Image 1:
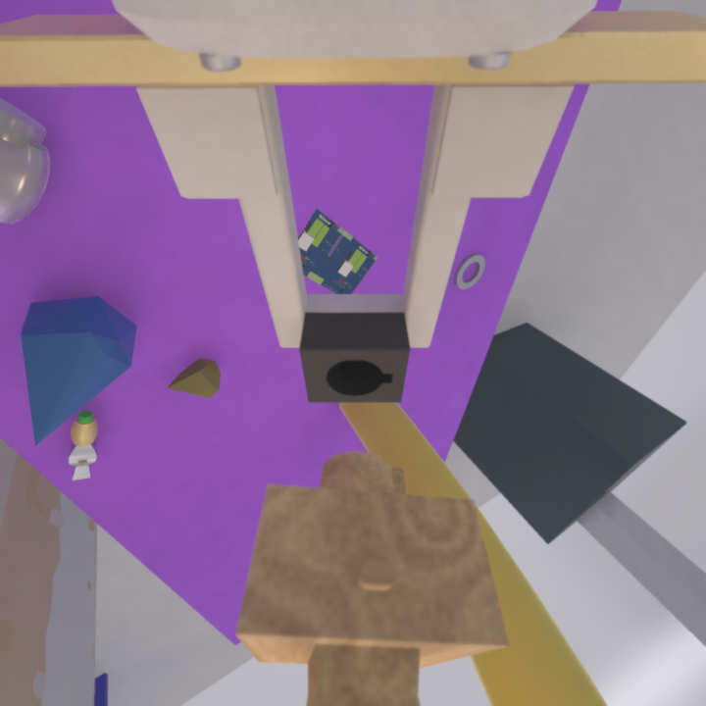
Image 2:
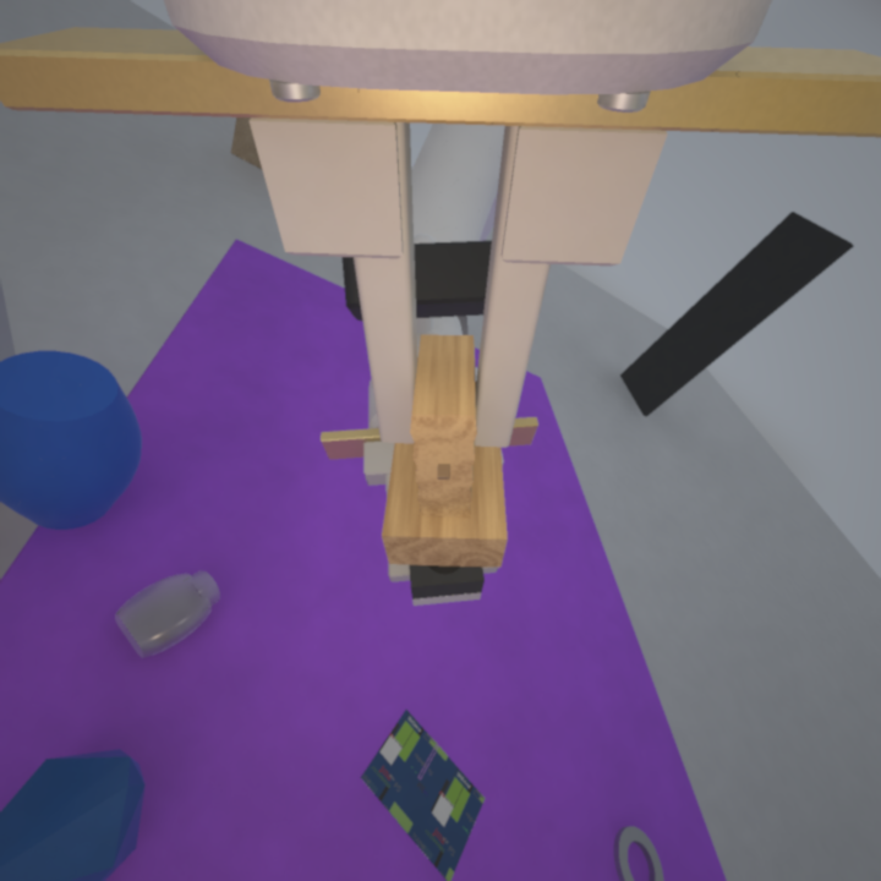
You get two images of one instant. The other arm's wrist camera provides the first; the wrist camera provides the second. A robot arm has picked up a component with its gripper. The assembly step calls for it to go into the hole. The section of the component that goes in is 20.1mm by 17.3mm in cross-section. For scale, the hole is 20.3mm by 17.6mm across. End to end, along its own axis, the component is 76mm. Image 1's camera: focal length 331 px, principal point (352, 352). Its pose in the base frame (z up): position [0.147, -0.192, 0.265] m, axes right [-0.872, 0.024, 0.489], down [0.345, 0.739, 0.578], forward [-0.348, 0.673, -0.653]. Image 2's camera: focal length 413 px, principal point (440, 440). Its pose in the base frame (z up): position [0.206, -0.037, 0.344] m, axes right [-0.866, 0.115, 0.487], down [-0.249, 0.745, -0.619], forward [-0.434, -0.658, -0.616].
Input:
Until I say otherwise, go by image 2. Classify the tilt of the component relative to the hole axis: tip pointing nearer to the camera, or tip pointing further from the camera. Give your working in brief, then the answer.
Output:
Tip at (446, 526)
50 mm back along its center line: (446, 442)
If it were straight, that would be at (449, 448)
The difference has a component of 6.1 px further from the camera
At about 2.8 px/mm, that's 6.1 / 2.8 = 2.2 mm
Its back end leans asin(2.2 / 50) = 3° that way, so its tip points nearer to the camera
Answer: nearer
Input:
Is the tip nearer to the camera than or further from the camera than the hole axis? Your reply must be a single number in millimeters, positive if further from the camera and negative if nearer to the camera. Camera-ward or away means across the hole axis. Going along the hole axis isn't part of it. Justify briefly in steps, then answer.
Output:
Image 2: tip at (446, 526), hole at (444, 554)
Image 1: tip at (356, 468), hole at (354, 378)
Let g be the gap along the axis, d the offset away from image 2's camera, and s the offset to the right in image 2
s ≈ 0.5 mm
In image 2 it looks 10.1 mm out along the axis: 0.38 g + 0.93 d = 10.1
In image 1 it looks 22.4 mm out along the axis: 0.77 g - 0.63 d + 0.09 s = 22.4
Solving: g = 28.4 mm, d = -0.8 mm
Answer: -0.8
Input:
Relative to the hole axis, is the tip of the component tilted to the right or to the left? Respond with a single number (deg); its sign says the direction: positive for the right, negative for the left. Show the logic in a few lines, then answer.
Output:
Tip at (446, 526)
50 mm back along its center line: (446, 442)
If it were straight, that would be at (449, 448)
The difference has a component of 4.1 px to the left
At about 3.51 px/mm, that's 4.1 / 3.51 = 1.2 mm
Its back end leans asin(1.2 / 50) = 1° that way, so its tip points to the right
Answer: 1
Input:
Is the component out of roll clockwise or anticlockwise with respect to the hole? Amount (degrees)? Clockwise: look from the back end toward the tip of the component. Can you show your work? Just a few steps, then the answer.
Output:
Across its tip, its midline runs from (421, 526) to (472, 527)
Matched to the hole, that would run from (421, 529) to (471, 524)
So it's rolled about 8° clockwise
Answer: 8 deg clockwise
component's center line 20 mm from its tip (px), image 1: (355, 560)
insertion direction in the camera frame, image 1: [0.00, -0.72, 0.69]
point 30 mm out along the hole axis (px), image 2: (445, 523)
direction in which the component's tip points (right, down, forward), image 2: [0.02, 0.65, 0.76]
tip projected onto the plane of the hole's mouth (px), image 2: (445, 555)
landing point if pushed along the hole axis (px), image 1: (356, 380)
